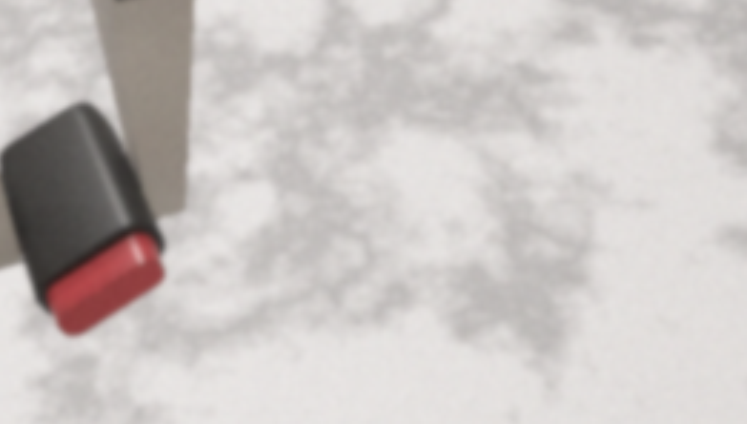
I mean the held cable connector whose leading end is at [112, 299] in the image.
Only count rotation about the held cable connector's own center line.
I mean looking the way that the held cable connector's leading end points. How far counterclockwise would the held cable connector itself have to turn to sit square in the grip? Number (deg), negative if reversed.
+20
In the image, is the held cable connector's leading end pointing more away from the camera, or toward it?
Toward
